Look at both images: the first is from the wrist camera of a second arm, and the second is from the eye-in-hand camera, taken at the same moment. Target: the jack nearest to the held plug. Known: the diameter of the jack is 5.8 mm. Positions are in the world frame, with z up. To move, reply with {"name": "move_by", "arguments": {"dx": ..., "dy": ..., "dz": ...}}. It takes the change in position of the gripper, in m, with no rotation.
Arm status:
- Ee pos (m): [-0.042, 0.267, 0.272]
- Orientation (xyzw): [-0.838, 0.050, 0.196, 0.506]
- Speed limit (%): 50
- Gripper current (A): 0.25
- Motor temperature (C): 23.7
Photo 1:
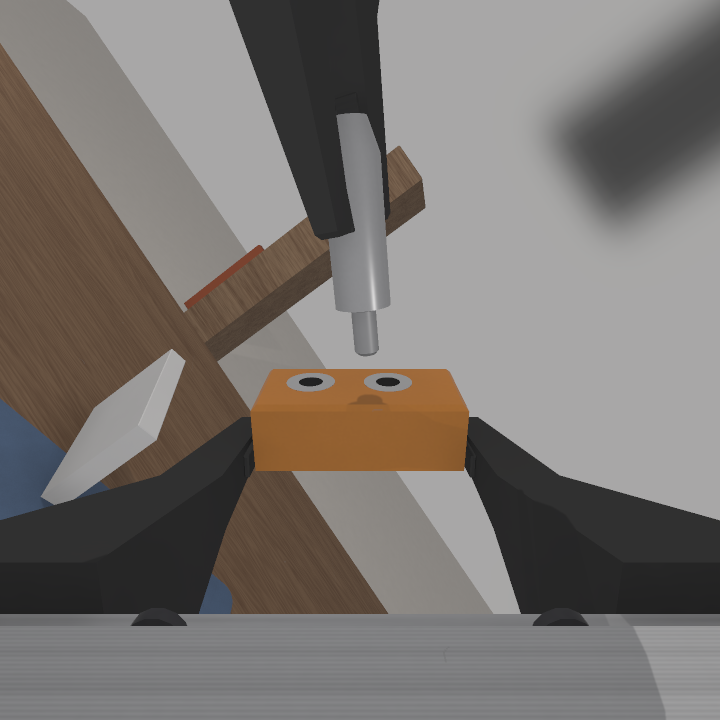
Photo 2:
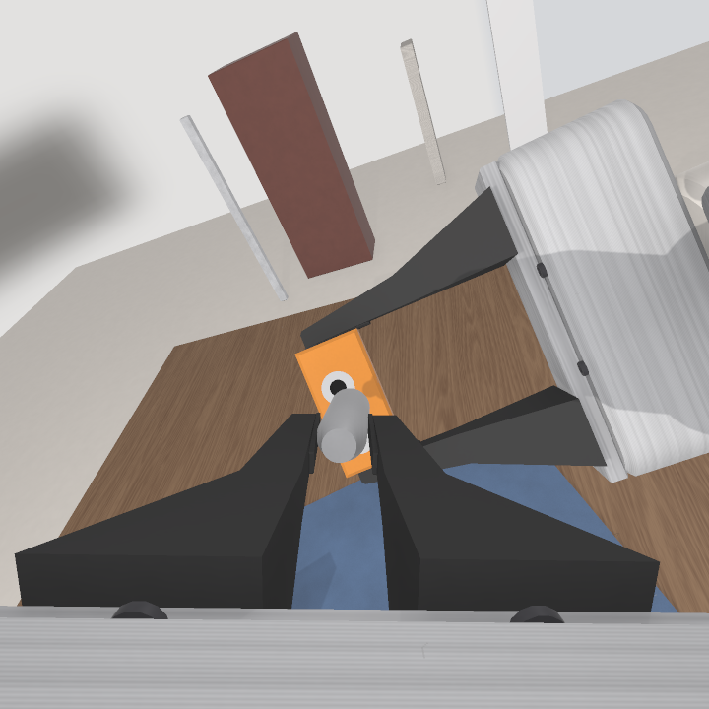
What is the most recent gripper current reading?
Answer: 0.25 A

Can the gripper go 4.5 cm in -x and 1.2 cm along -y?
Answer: {"name": "move_by", "arguments": {"dx": -0.045, "dy": -0.012, "dz": 0.000}}
